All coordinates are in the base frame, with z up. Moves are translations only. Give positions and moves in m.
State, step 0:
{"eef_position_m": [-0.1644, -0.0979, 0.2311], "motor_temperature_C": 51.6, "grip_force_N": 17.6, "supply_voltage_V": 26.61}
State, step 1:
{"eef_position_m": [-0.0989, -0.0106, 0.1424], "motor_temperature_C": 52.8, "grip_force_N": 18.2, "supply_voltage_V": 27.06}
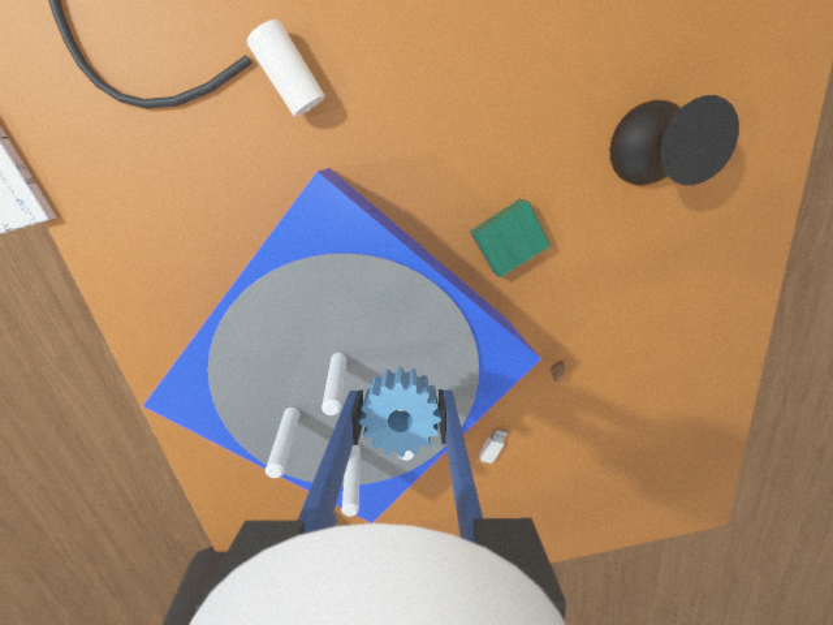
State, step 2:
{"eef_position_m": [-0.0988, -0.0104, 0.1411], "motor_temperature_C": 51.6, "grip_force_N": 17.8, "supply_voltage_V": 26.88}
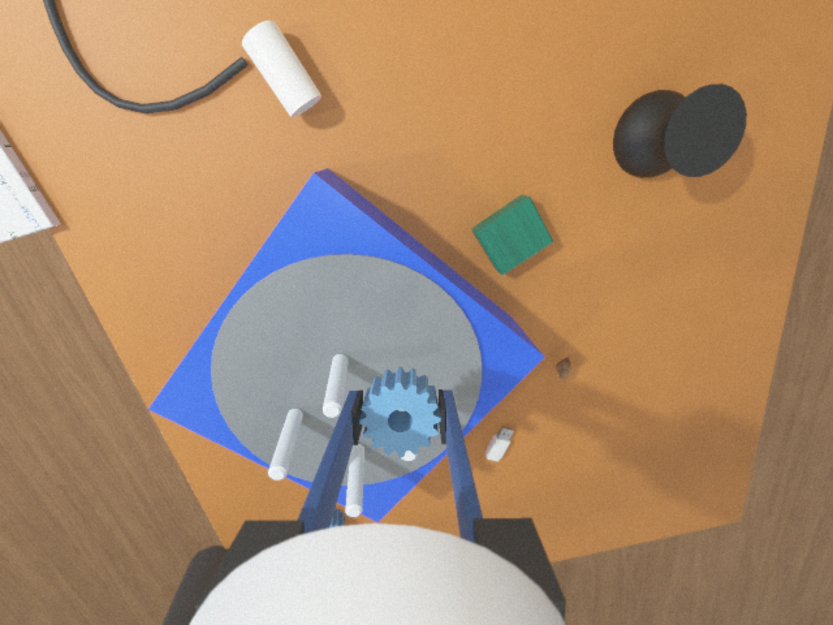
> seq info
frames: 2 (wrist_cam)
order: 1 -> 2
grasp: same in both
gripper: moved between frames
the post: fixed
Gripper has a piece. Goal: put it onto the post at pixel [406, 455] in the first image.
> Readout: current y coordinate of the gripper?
-0.0104
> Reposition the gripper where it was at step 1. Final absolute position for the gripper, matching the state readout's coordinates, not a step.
[-0.0989, -0.0106, 0.1424]
